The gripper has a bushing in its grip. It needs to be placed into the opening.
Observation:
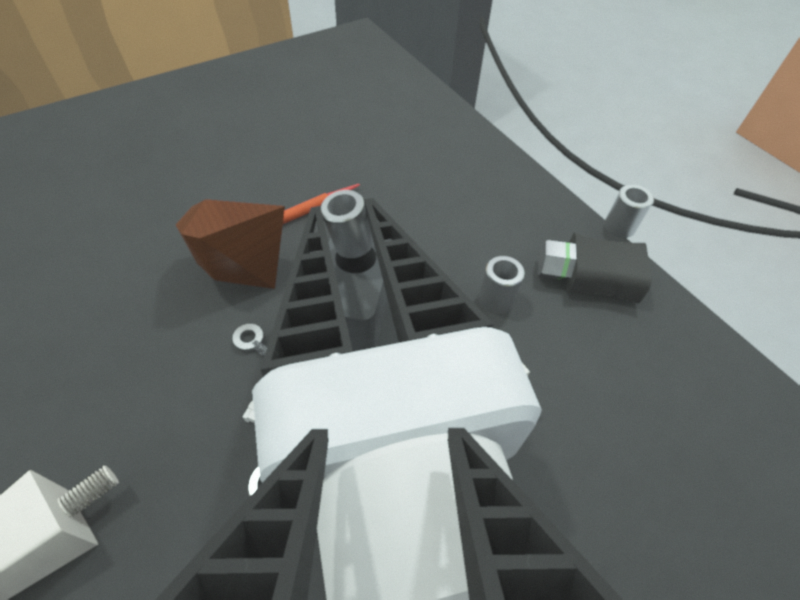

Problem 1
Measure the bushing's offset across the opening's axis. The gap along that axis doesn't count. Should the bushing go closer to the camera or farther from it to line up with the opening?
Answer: Closer
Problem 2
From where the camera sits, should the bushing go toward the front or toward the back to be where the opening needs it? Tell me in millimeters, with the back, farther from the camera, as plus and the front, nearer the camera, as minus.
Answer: -2.5 mm
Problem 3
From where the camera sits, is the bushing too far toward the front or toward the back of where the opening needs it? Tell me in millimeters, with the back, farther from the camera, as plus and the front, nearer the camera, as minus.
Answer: +2.5 mm
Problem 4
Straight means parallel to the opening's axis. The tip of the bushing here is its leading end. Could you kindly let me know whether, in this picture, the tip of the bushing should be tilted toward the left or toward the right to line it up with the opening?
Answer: The tip should be tilted toward the left.
